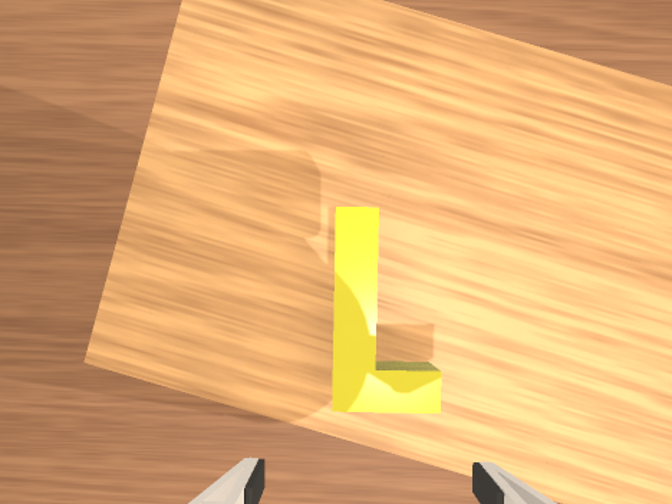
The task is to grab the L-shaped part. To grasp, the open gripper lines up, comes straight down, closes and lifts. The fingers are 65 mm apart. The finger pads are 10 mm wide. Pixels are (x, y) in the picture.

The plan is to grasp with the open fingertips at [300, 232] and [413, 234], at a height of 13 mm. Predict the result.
It's held firmly, and lifts cleanly.
